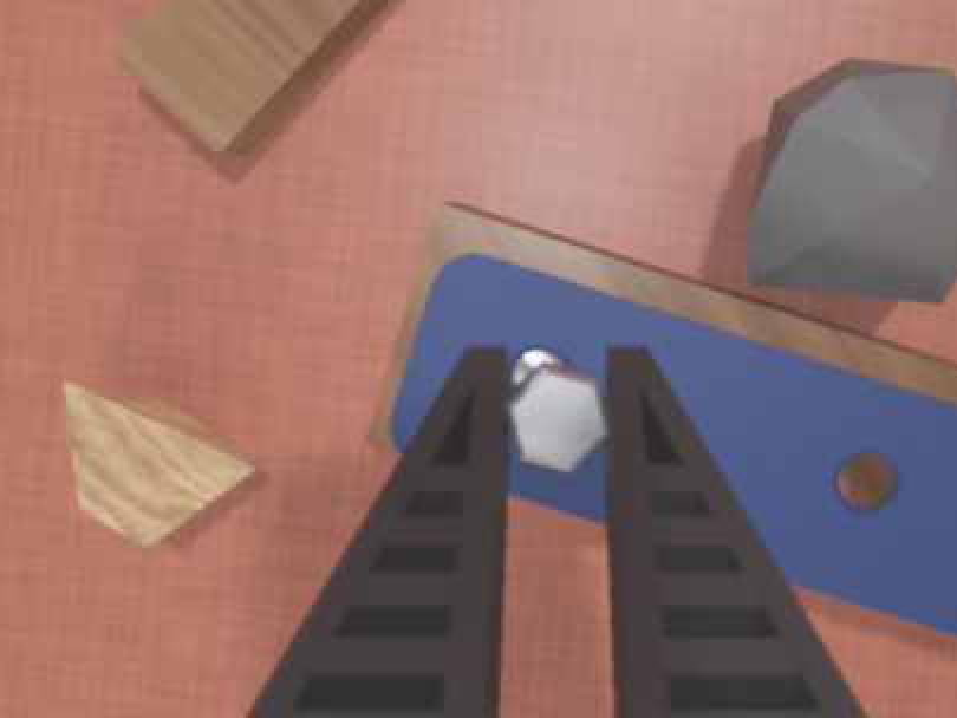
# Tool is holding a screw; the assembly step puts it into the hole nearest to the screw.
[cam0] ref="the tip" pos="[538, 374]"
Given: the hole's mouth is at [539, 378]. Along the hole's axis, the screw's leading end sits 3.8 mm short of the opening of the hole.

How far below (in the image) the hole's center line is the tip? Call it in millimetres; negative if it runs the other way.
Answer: -1.2

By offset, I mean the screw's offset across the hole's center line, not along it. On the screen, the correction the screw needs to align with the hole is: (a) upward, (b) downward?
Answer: (b) downward

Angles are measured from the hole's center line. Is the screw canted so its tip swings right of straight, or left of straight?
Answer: Left

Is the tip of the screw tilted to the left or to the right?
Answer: The tip is tilted to the left.

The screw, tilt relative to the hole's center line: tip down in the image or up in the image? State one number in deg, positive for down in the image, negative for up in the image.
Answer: 0.9

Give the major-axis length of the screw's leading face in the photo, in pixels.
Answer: 47 px

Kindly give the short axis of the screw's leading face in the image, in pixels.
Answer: 46 px

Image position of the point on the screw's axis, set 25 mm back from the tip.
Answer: [556, 415]

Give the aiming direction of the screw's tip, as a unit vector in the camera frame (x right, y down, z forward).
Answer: [-0.09, -0.05, 0.99]

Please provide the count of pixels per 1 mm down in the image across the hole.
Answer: 7.7

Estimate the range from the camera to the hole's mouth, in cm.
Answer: 13.2 cm

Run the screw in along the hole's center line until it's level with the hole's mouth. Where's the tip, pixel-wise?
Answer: [539, 369]

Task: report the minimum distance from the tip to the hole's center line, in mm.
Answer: 1.2 mm
